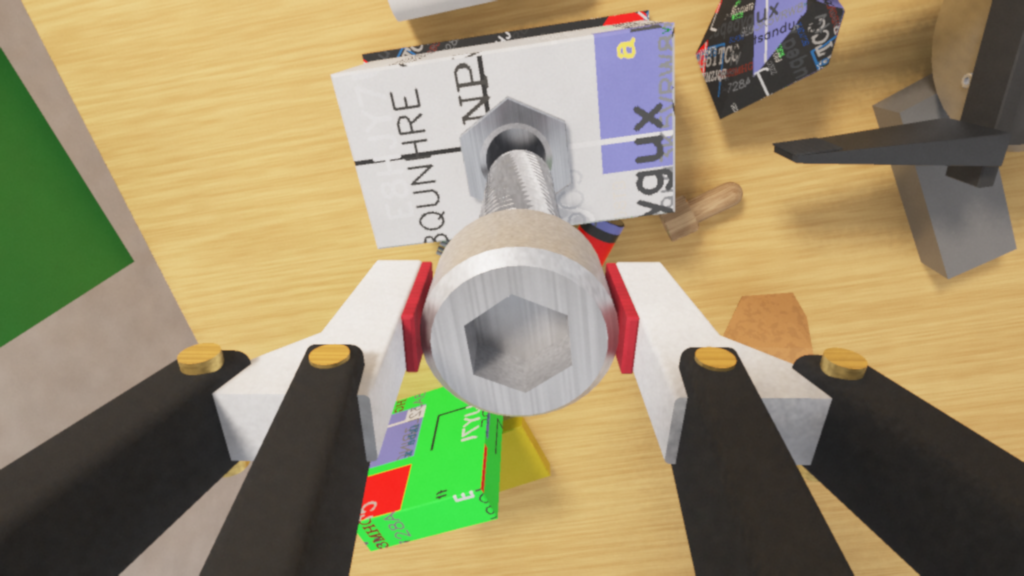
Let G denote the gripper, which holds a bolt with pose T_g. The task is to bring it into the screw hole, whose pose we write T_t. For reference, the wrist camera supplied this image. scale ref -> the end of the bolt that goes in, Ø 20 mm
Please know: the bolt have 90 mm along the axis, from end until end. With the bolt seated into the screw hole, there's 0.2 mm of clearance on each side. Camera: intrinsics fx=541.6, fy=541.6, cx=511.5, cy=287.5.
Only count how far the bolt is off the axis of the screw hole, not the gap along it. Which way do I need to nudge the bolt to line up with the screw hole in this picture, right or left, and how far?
Left, 1.3 mm
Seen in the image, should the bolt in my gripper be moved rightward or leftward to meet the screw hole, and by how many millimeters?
Leftward, 1.3 mm
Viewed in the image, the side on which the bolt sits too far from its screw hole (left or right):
Right
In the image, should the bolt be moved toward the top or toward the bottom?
Top
